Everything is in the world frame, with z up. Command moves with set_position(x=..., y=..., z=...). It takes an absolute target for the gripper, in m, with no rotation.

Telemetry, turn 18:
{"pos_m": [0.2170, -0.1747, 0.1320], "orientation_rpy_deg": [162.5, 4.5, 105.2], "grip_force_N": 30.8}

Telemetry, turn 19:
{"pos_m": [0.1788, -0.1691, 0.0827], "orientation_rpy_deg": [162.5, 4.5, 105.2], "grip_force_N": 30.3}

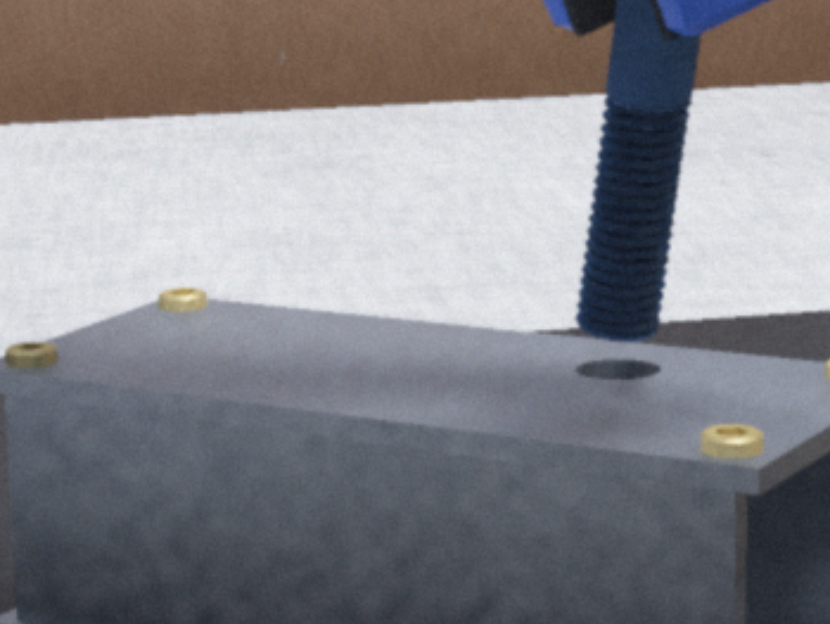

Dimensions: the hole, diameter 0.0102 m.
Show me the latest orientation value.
[162.5, 4.5, 105.2]
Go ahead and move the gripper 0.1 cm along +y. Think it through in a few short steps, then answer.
Now at [0.1788, -0.1691, 0.0827]
Move by [0.0000, 0.0010, 0.0000]
x: 0.1788 + 0.0000 = 0.1788
y: -0.1691 + 0.0010 = -0.1681
z: 0.0827 + 0.0000 = 0.0827
=> set_position(x=0.1788, y=-0.1681, z=0.0827)
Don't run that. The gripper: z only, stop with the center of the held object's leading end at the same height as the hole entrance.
set_position(x=0.1788, y=-0.1691, z=0.0759)
